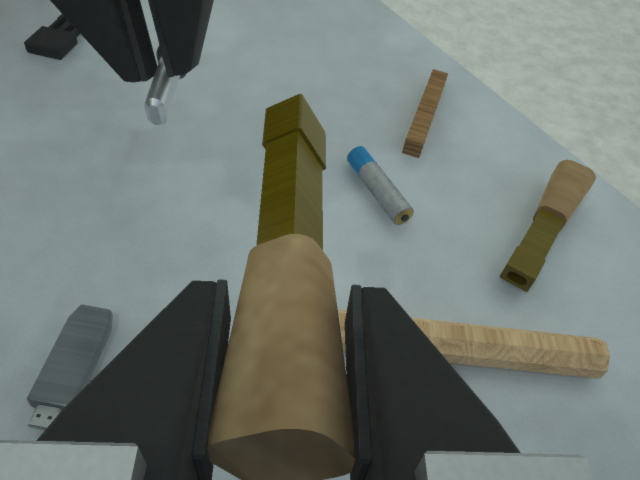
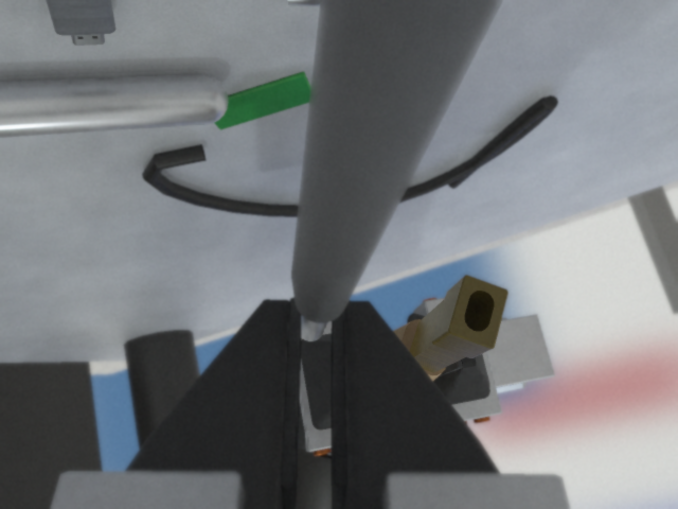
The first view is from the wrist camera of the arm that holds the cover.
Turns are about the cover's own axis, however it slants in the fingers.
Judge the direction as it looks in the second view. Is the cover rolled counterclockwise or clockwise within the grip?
Clockwise
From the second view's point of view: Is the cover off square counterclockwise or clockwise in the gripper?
Clockwise
